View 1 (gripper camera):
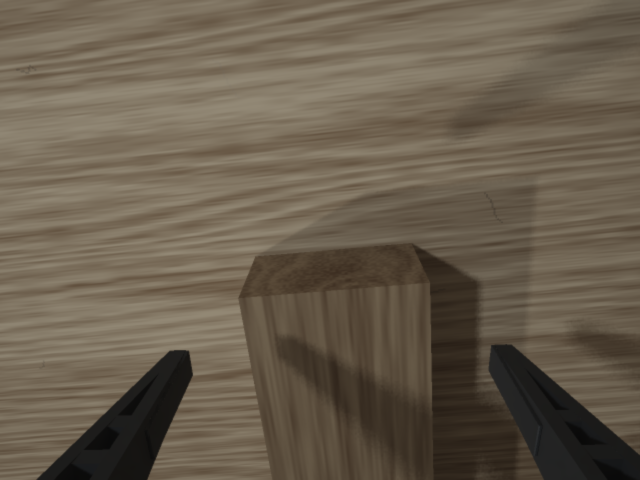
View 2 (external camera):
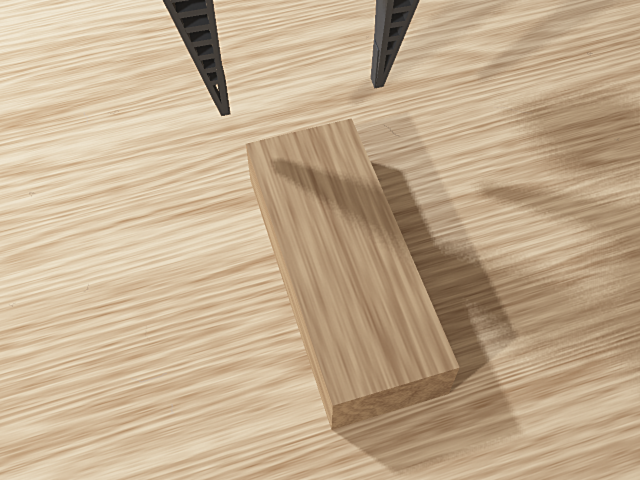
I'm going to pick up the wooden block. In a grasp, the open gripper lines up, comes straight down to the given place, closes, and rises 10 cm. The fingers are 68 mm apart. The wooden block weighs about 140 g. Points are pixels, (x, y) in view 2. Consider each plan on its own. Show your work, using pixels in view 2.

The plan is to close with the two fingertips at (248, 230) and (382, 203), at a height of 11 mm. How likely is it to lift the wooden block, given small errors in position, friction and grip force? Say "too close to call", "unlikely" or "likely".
Way in: clear.
The fingers overlap it by 20 mm from their tips.
Width at the pads: 55 mm
Once gripped, the pads press on it about 5° from head-on.
Weight: about 140 g
Center of mass: (342, 262), 31 mm horizontally from the middle of where it's gripped
The pads can hold that.
Answer: likely

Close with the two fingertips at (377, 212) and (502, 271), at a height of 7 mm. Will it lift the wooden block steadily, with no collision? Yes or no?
Way in: a finger hits the wooden block at (379, 183).
Answer: No

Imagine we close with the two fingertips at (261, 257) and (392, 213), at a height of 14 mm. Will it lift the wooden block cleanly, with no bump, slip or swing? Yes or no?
Way in: clear.
The fingers overlap it by 18 mm from their tips.
Width at the pads: 54 mm
Once gripped, the pads press on it head-on.
Weight: about 140 g
Center of mass: (342, 262), 18 mm horizontally from the middle of where it's gripped
The pads can hold that.
Answer: Yes

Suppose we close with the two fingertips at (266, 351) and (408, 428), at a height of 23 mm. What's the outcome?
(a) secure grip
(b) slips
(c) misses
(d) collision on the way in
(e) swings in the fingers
Way in: clear.
The fingers overlap it by 8 mm from their tips.
They meet a corner or a slope.
That's too steep for friction to hold.
Answer: b

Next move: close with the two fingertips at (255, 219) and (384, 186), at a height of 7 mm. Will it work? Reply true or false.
Way in: clear.
The fingers overlap it by 24 mm from their tips.
Width at the pads: 54 mm
Once gripped, the pads press on it head-on.
Weight: about 140 g
Center of mass: (342, 262), 41 mm horizontally from the middle of where it's gripped
The pads can hold that.
Answer: true
